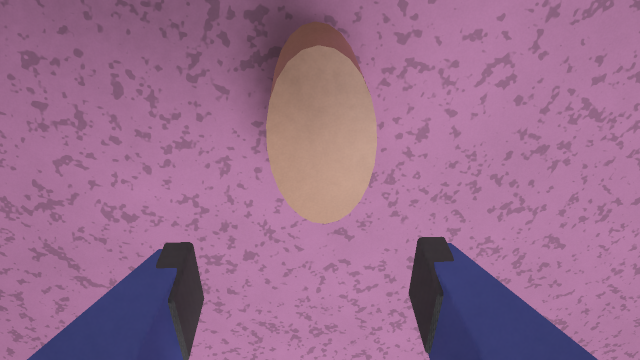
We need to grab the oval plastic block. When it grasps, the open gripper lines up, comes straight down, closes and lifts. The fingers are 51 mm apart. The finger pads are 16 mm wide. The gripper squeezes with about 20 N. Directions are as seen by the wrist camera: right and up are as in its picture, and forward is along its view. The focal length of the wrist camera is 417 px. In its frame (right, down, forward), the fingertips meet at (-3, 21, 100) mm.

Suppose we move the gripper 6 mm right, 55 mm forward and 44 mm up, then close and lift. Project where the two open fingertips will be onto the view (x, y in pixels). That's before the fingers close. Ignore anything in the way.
(258, 119) and (395, 117)

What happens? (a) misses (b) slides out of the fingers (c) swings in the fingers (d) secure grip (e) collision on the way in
d

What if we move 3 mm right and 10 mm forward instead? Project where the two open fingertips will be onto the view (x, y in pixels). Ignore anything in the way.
(222, 261) and (415, 256)

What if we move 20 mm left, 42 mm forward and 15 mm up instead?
(175, 199) and (326, 197)
